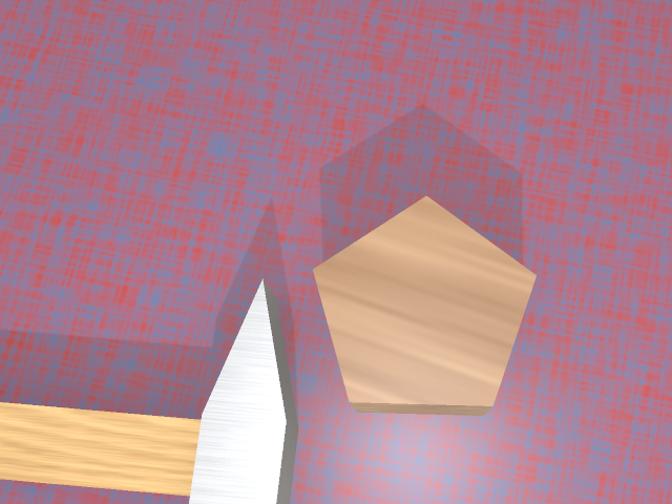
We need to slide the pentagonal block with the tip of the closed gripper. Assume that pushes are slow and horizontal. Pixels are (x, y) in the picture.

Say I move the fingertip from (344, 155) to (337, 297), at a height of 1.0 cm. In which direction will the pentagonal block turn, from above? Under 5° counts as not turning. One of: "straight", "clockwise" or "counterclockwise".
counterclockwise
